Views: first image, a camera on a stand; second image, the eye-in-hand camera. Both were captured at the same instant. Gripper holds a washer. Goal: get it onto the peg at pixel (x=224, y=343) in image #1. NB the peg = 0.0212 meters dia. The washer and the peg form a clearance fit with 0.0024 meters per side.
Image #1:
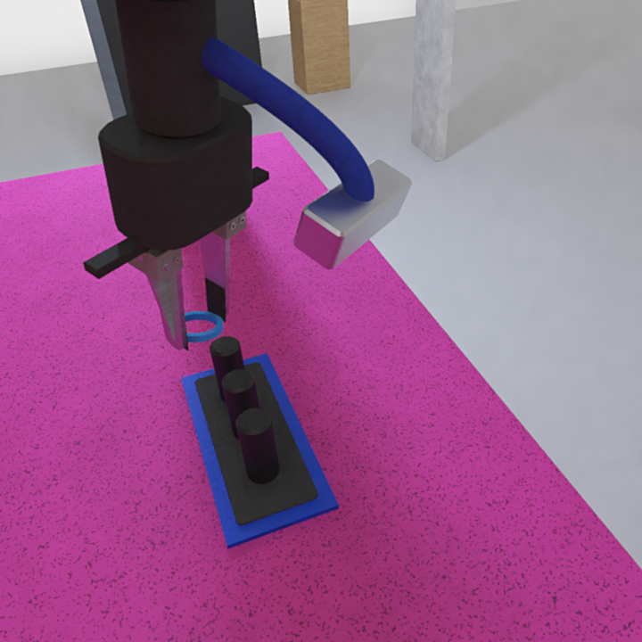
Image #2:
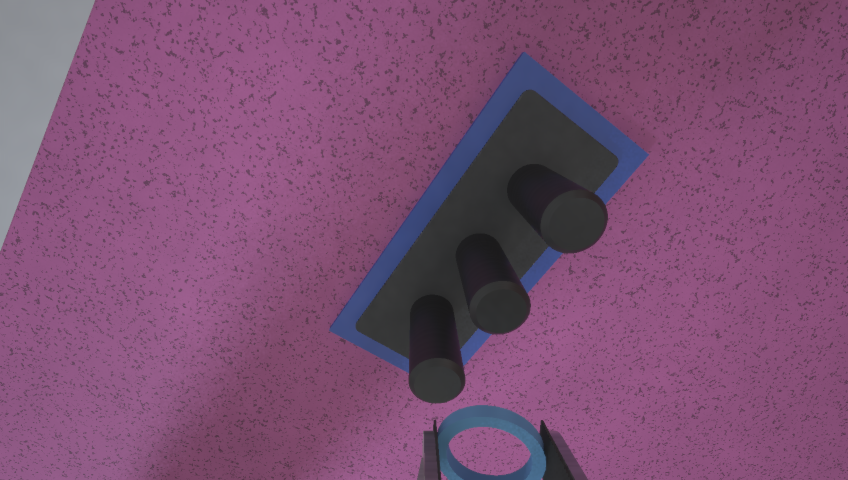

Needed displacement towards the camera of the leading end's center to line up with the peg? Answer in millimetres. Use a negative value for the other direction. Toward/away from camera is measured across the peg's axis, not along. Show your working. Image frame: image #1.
Image #1: leading end at [196, 329], peg at [224, 343]
Image #2: leading end at [488, 445], peg at [437, 385]
Let g be the gap along the axis, d the offset away from image #1's camera, and s the offset to the right in image #1
s ≈ -15.4 mm
In image #1 it looks 12.9 mm out along the axis: 0.78 g + 0.63 d + 0.02 s = 12.9
In image #2 it looks 14.9 mm across the axis (right is positive): -0.68 d - 0.73 s = 14.9
Solving: g = 21.3 mm, d = -5.4 mm
=> -5.4
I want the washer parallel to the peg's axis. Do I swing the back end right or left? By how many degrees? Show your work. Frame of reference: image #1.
Leading end at [196, 329]
10 mm back along its center line: [196, 316]
If it were straight, that would be at [193, 317]
The difference has a component of 2.4 px right
At about 1.59 px/mm, that's 2.4 / 1.59 = 1.5 mm
Its back end leans asin(1.5 / 10) = 9° that way, so its leading end points left
=> left, 9°
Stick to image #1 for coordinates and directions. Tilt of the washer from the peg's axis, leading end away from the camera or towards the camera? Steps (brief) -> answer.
Leading end at [196, 329]
10 mm back along its center line: [196, 316]
If it were straight, that would be at [193, 317]
The difference has a component of 1.2 px away from the camera
At about 0.91 px/mm, that's 1.2 / 0.91 = 1.3 mm
Its back end leans asin(1.3 / 10) = 7° that way, so its leading end points towards the camera
=> towards
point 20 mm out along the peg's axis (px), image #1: [219, 321]
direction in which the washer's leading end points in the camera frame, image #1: [-0.05, 0.88, 0.48]
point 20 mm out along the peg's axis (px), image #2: [441, 430]
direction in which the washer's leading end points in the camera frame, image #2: [0.18, -0.36, 0.92]
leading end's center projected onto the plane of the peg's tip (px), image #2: [478, 396]
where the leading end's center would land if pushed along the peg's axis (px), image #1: [202, 353]
